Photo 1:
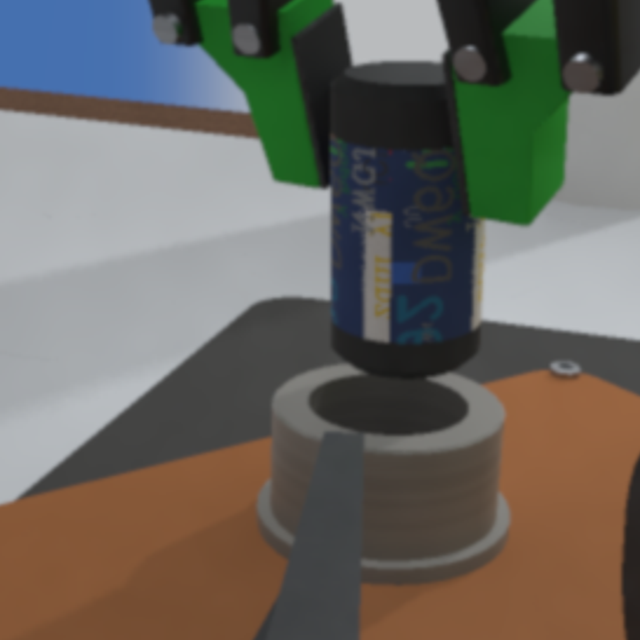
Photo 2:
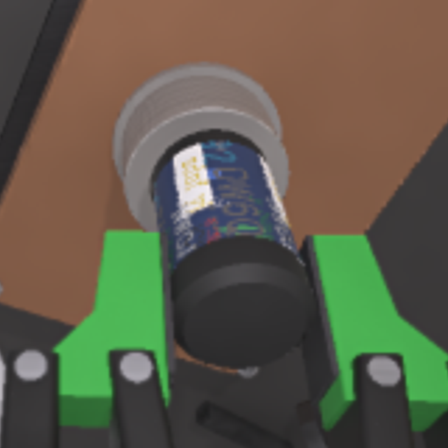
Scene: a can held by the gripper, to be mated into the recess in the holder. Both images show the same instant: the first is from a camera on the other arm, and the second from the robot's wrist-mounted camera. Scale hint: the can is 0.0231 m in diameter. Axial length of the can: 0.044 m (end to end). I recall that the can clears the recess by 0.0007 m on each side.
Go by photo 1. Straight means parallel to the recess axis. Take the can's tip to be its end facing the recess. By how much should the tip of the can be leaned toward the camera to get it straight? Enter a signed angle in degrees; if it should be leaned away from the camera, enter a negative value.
2.5°
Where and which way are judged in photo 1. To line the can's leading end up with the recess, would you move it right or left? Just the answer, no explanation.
left
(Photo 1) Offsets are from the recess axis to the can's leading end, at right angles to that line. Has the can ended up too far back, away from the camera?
Yes
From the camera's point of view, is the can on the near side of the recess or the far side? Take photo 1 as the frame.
The far side.
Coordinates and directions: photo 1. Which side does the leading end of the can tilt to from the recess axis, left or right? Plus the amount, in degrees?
1.8 deg right
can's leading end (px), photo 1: [404, 354]
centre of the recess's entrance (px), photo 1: [388, 402]
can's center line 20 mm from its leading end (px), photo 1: [407, 230]
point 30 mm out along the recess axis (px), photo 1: [398, 211]
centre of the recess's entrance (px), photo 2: [206, 183]
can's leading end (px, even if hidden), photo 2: [208, 173]
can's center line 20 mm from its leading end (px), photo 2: [222, 233]
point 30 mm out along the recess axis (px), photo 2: [229, 268]
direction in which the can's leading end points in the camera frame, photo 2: [0.01, -0.59, 0.80]
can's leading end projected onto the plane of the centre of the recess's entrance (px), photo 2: [205, 159]
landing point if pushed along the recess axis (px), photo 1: [402, 389]
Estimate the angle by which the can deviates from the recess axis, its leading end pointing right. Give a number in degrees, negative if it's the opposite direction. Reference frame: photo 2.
1.3
